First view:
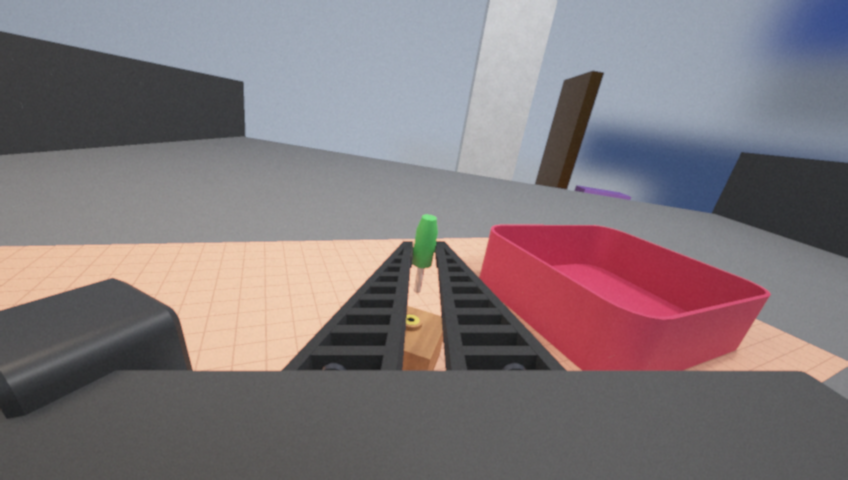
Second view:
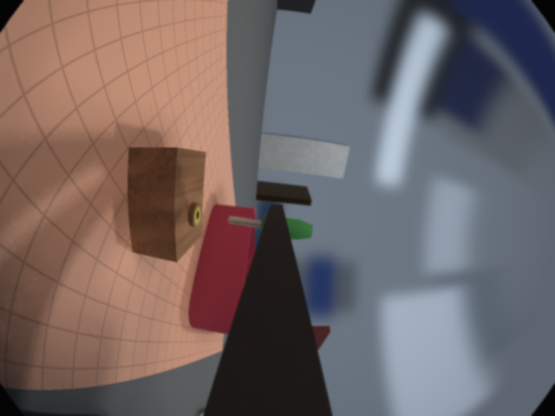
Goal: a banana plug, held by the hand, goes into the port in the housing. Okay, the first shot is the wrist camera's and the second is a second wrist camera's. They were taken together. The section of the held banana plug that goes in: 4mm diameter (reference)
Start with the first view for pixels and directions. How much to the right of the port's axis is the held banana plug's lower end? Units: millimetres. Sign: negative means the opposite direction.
0.7
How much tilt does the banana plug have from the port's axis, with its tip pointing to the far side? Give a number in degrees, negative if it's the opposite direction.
5
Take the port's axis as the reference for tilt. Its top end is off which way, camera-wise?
Toward the camera.
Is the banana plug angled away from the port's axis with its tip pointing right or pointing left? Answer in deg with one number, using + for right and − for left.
0
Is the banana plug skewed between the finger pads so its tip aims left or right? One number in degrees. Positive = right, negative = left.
-8
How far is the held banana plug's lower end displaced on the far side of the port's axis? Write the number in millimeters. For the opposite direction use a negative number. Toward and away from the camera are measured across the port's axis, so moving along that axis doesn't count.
0.6
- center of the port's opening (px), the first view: x=411, y=319
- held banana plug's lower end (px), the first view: x=417, y=291
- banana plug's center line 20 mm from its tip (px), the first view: x=422, y=259
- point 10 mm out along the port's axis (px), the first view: x=413, y=304
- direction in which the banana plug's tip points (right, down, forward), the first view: [-0.15, 0.89, 0.43]
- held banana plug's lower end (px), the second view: x=229, y=219
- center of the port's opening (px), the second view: x=197, y=215
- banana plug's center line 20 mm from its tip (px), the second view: x=266, y=225
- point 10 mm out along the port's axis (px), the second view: x=215, y=217
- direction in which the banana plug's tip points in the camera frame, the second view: [-0.99, -0.14, 0.04]
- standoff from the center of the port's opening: 17.5 mm
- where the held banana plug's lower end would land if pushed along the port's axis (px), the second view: x=198, y=215
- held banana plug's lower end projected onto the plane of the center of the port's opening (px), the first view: x=412, y=319
